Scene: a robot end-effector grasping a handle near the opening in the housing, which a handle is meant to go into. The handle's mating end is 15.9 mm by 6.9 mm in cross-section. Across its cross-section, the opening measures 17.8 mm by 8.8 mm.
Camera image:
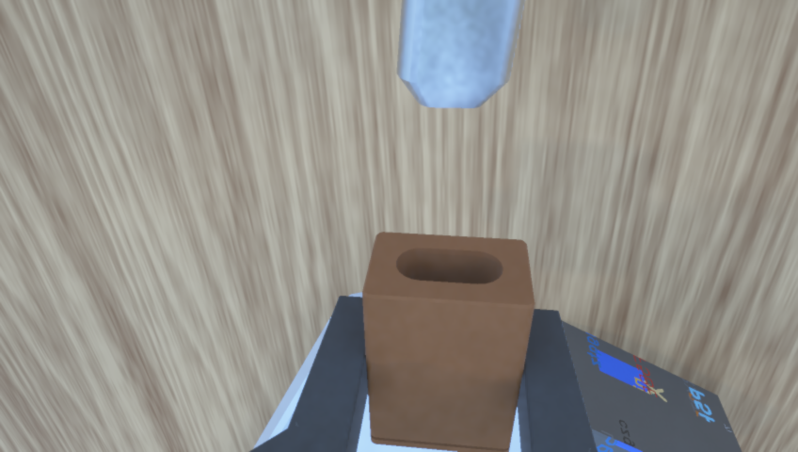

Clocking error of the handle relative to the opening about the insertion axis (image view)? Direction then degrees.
CCW 13 deg
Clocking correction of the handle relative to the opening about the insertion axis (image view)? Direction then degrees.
CW 13 deg
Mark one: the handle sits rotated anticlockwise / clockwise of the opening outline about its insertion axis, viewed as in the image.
anticlockwise
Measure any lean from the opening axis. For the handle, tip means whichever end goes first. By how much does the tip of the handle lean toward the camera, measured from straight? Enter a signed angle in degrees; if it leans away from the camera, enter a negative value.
-2°
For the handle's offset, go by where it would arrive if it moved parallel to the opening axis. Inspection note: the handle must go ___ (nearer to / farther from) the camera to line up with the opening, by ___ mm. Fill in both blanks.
Nearer to, 2.7 mm
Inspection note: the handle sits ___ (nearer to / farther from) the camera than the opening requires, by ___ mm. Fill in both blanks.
Farther from, 2.7 mm
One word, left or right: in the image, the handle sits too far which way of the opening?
left
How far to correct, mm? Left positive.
-1.2 mm
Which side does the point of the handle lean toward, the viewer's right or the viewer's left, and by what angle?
The viewer's left, 5°
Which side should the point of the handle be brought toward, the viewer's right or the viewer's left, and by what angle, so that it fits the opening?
The viewer's right, 5°
